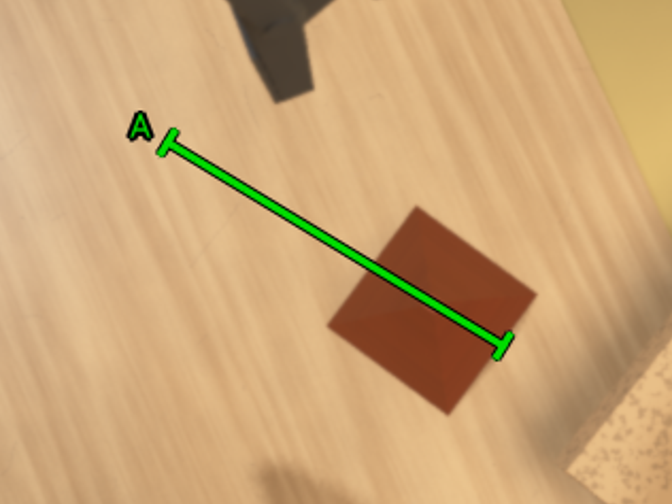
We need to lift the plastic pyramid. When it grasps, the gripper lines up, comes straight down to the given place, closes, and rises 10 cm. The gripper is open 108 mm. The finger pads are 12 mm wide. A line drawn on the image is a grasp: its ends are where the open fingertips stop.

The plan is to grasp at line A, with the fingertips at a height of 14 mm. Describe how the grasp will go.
It slips out of the fingers as they lift.
